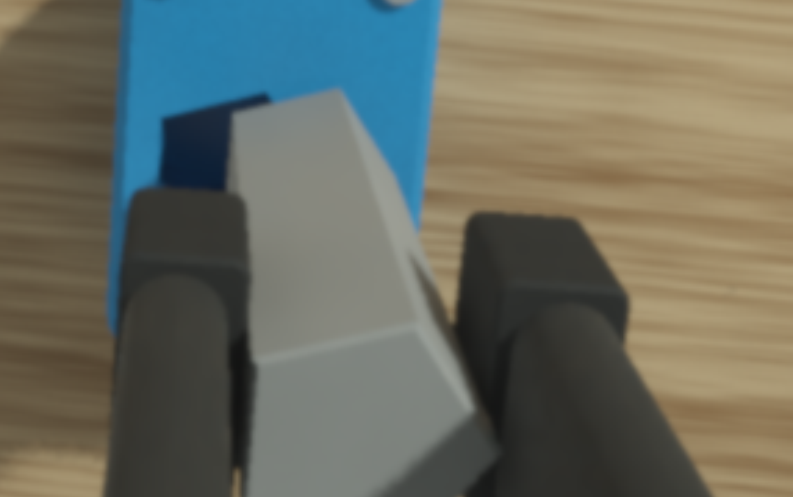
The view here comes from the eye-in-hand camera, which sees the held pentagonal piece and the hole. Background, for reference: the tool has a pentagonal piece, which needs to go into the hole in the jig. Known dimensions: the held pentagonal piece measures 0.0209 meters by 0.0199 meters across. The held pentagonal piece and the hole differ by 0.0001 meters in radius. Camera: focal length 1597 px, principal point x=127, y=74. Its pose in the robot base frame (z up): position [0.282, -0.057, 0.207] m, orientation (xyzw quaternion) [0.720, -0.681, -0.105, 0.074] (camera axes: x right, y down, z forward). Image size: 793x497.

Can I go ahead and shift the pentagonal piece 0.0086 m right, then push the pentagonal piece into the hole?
Not yet. That move goes the wrong way. Move the pentagonal piece 0.0086 m left. Then slide it straight in.
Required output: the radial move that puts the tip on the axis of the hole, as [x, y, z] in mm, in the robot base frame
[-1.7, 8.4, 0.0]
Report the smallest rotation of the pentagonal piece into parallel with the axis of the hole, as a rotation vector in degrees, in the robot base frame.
[0, 0, 0]
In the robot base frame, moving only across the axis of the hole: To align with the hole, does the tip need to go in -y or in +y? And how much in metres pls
+y, 0.0084 m
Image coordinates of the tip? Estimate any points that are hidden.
x=302, y=169
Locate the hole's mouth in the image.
x=231, y=173
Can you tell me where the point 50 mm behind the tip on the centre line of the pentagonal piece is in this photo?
x=337, y=335
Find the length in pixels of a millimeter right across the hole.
8.2
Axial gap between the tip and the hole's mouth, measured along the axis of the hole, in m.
0.0017 m
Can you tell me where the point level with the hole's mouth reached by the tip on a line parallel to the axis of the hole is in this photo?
x=301, y=164
